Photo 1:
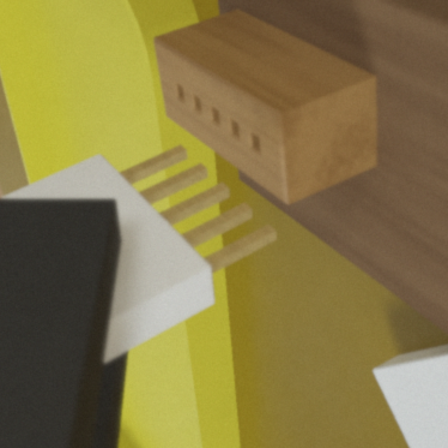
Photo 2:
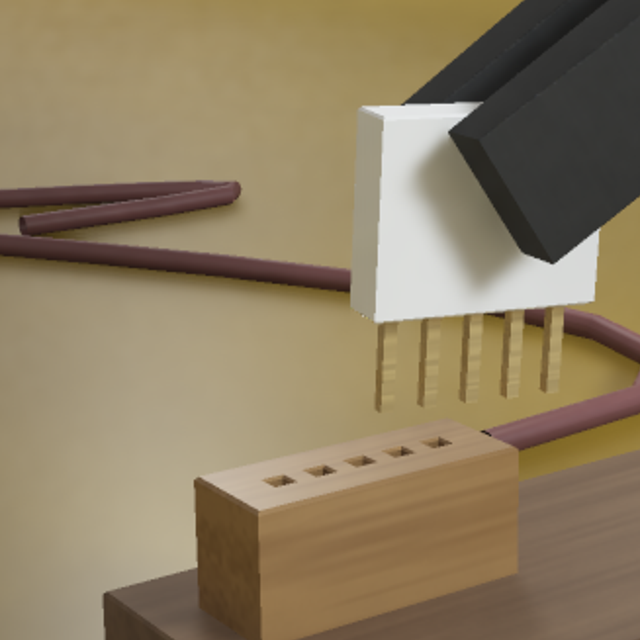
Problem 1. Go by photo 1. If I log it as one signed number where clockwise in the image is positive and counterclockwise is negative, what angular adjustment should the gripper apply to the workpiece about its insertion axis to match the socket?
-9°
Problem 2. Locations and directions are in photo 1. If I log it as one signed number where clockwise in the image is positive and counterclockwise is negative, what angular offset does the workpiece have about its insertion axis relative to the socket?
9°
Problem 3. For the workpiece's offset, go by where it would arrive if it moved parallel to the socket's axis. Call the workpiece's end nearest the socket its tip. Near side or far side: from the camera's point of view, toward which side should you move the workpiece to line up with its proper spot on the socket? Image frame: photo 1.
Far side
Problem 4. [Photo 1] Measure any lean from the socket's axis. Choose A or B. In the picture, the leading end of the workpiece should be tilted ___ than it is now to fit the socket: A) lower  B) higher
A
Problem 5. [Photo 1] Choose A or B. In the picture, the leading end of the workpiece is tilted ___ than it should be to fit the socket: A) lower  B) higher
B
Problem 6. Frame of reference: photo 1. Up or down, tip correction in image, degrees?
Down 3°
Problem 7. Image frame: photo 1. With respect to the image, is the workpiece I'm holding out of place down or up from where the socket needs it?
down
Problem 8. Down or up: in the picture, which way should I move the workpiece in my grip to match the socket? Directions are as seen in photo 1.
up
